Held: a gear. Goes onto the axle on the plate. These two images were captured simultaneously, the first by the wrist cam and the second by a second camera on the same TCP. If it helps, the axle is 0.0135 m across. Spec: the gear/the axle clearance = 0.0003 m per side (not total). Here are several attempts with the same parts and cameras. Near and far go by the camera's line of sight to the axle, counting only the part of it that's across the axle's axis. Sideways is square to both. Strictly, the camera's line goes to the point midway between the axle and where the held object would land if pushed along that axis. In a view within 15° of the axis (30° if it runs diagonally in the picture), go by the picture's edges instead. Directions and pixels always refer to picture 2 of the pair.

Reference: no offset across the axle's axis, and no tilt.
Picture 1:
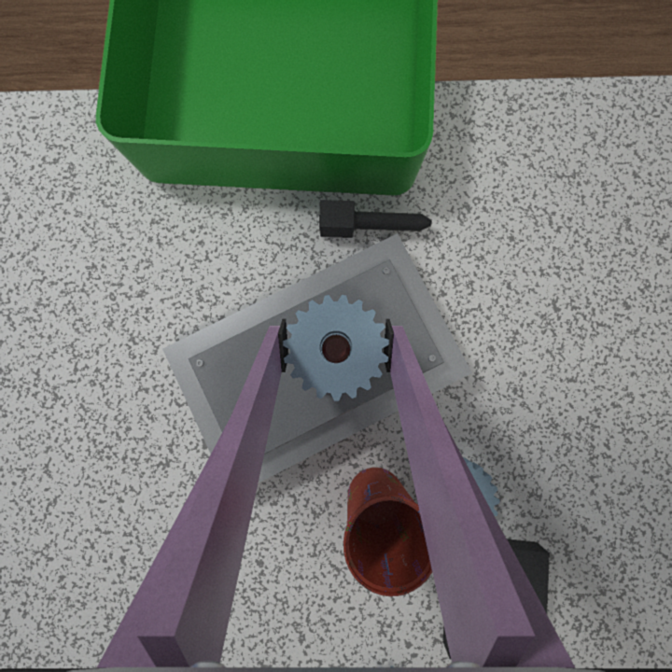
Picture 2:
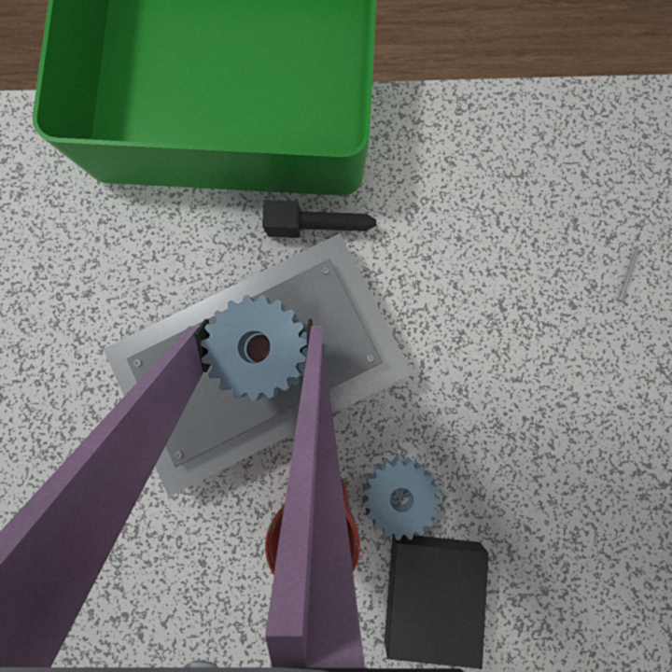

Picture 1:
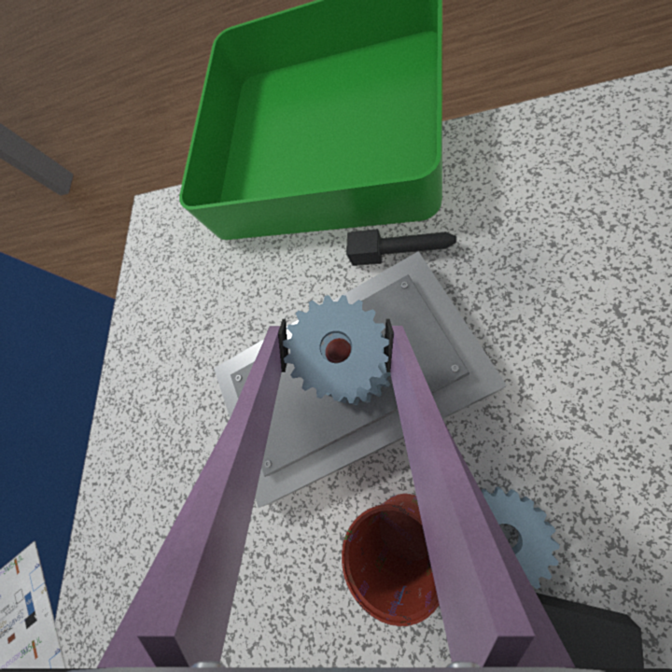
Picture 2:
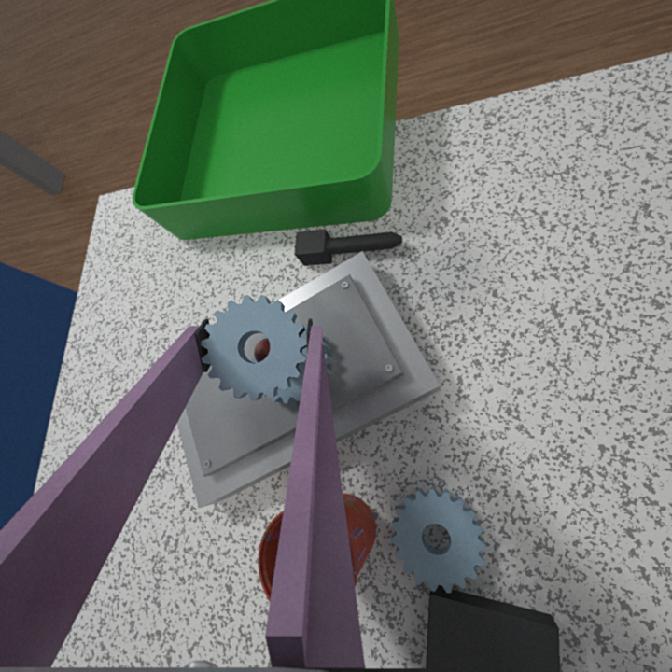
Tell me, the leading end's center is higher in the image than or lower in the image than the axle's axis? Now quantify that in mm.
0 mm
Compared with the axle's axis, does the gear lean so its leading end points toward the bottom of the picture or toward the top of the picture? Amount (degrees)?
2° up
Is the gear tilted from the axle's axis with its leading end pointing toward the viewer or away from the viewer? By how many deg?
20° away
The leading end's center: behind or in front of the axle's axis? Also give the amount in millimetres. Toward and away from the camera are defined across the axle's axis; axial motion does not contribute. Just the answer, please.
2 mm in front
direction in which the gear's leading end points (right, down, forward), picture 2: [0.00, 0.09, 1.00]

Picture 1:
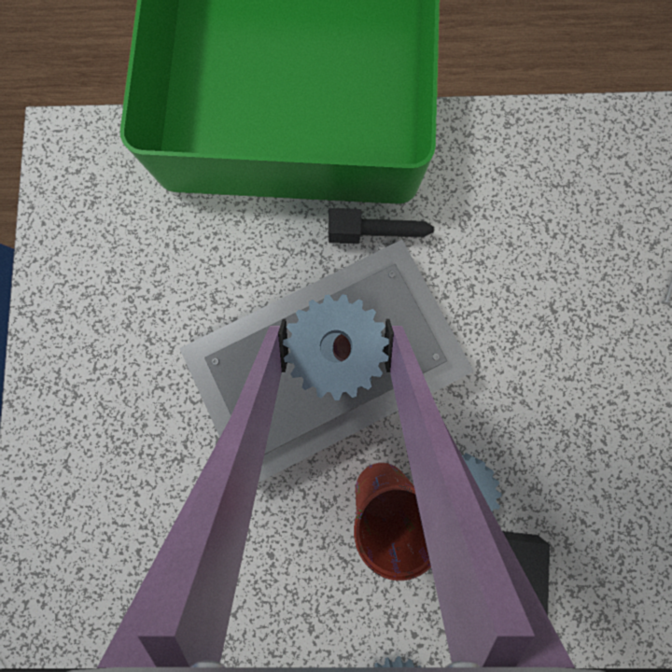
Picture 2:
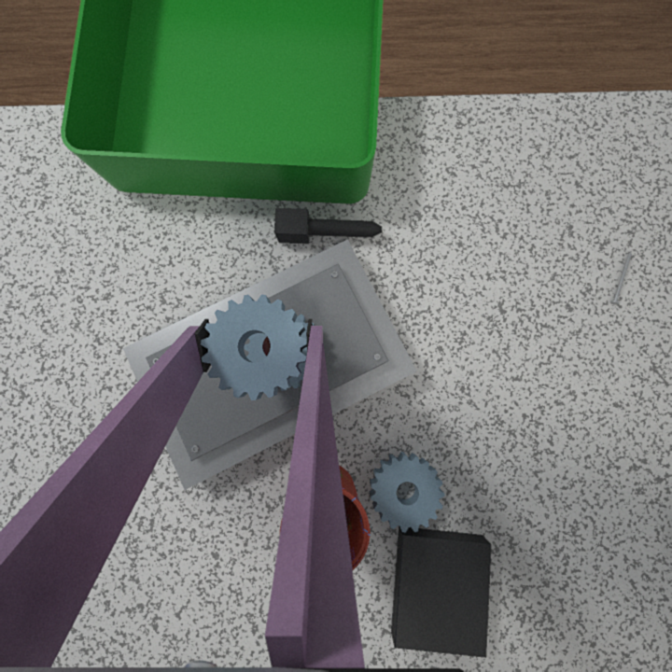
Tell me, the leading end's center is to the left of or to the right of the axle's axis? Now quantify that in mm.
5 mm left
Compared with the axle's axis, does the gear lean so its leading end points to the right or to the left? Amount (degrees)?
1° left
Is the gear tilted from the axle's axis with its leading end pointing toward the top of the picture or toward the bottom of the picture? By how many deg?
0°
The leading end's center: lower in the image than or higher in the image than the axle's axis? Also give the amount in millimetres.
2 mm lower
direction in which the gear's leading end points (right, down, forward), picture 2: [-0.01, 0.11, 0.99]

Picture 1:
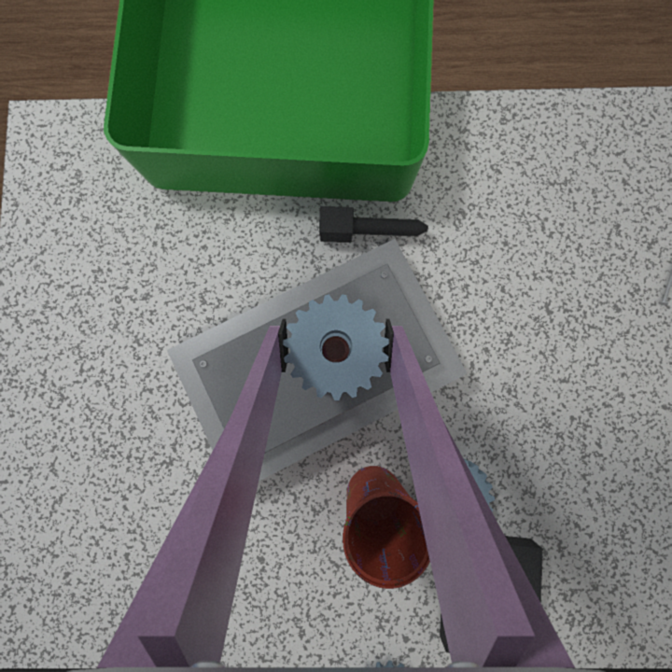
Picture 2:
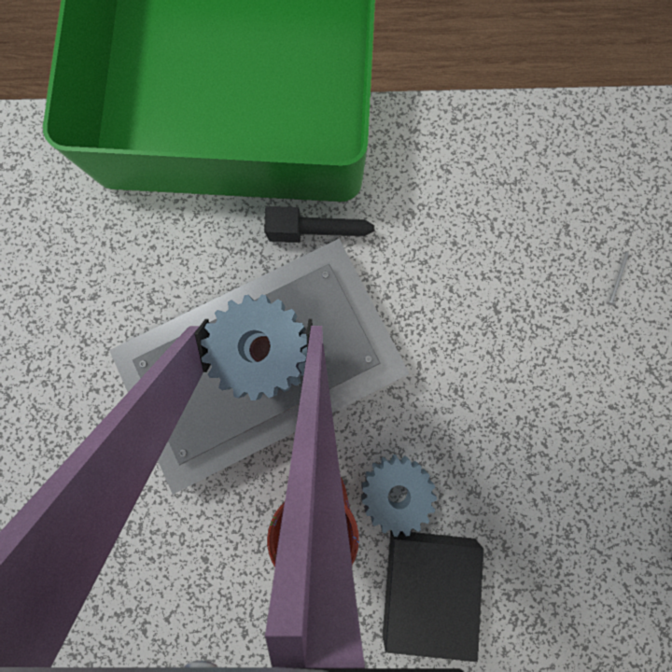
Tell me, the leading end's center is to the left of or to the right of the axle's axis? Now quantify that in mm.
0 mm
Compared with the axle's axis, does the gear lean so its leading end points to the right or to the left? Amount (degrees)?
0°
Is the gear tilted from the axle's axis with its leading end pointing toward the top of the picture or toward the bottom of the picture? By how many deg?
1° down
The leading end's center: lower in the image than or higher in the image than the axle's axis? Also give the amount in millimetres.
0 mm
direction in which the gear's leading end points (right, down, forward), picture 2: [-0.01, 0.11, 0.99]
